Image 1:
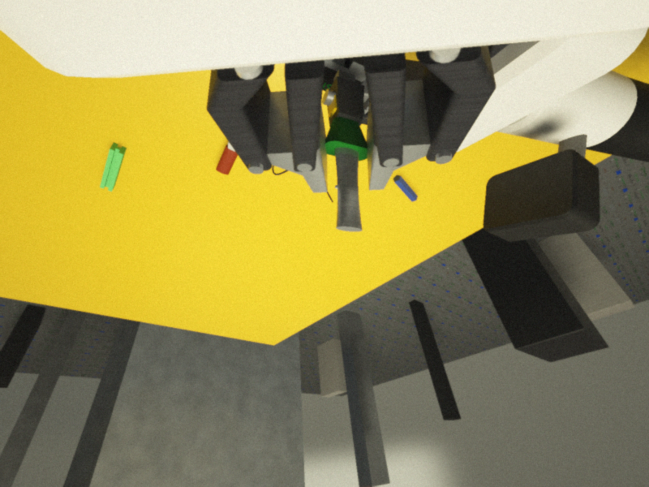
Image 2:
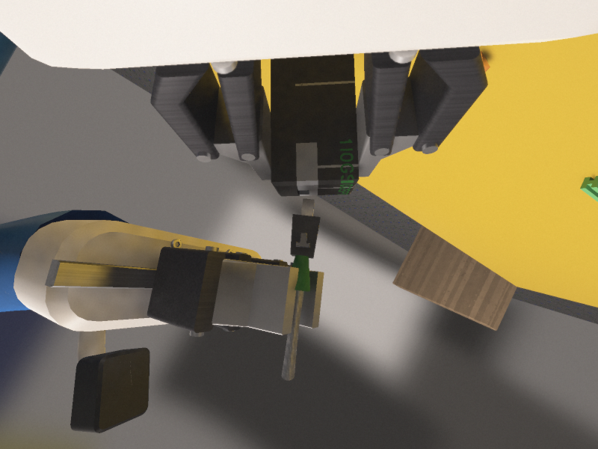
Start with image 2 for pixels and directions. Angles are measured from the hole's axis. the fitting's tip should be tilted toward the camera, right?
yes
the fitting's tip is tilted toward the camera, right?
no
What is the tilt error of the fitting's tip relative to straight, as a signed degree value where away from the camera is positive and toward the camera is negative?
+4.8°
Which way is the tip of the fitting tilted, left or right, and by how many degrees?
Right, 7.8 degrees
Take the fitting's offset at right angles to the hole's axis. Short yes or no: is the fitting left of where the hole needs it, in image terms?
No
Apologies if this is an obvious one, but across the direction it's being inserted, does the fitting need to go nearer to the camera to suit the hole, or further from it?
further
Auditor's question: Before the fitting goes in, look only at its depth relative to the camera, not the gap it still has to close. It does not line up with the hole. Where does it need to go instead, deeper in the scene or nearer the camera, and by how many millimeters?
Deeper in the scene, 2.5 mm
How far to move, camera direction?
2.5 mm away from the camera.
